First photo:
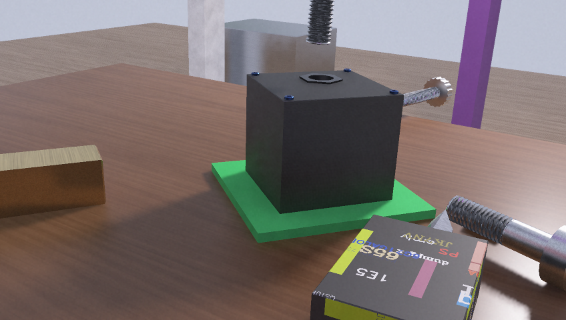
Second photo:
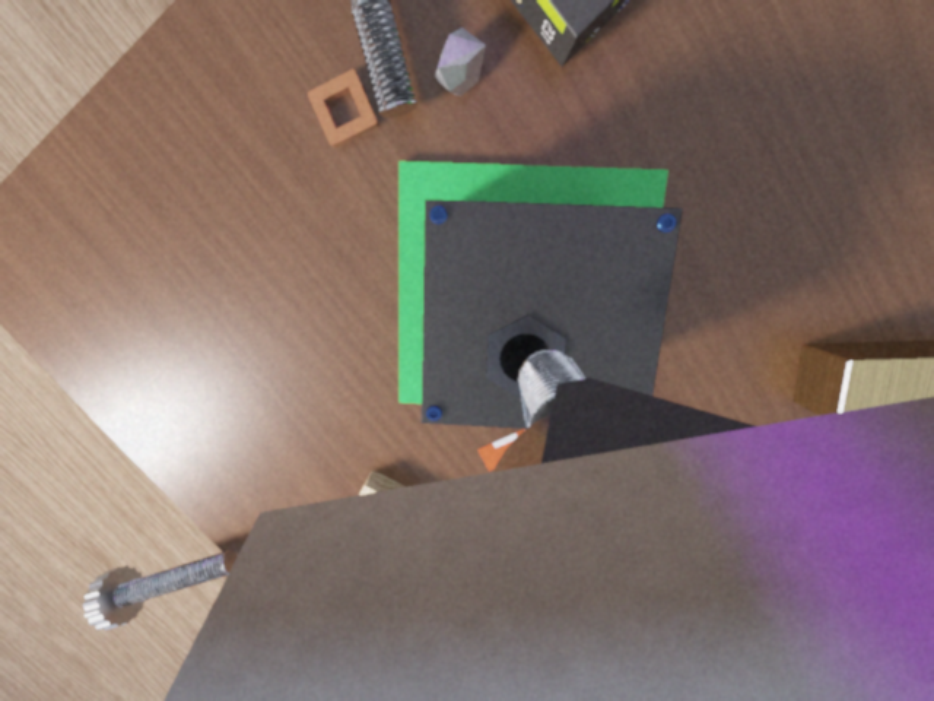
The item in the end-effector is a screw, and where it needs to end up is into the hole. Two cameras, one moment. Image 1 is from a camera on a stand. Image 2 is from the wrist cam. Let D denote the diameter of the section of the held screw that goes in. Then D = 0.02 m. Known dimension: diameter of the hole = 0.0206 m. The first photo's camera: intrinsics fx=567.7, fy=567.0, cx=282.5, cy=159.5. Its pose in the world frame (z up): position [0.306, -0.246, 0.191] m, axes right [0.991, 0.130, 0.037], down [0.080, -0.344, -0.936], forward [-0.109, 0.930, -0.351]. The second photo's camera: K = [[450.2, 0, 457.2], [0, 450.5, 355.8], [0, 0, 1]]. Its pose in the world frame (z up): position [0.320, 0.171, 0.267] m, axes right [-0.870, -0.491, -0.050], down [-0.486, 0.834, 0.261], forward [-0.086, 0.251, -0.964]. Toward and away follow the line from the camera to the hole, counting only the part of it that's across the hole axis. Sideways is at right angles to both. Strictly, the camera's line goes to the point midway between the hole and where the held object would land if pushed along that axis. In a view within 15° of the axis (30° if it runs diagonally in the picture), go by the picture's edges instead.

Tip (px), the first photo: (318, 42)
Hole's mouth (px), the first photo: (320, 77)
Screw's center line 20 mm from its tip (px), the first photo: (320, 16)
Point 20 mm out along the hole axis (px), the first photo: (322, 52)
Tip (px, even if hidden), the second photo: (548, 377)
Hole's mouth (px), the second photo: (525, 358)
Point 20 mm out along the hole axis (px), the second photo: (530, 373)
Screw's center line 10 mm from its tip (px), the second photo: (551, 386)
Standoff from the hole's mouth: 28.1 mm
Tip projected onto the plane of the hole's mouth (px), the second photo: (538, 355)
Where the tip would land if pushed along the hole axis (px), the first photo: (316, 78)
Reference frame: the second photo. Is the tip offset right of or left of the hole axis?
Right
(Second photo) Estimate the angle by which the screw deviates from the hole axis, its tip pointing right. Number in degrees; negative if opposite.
1
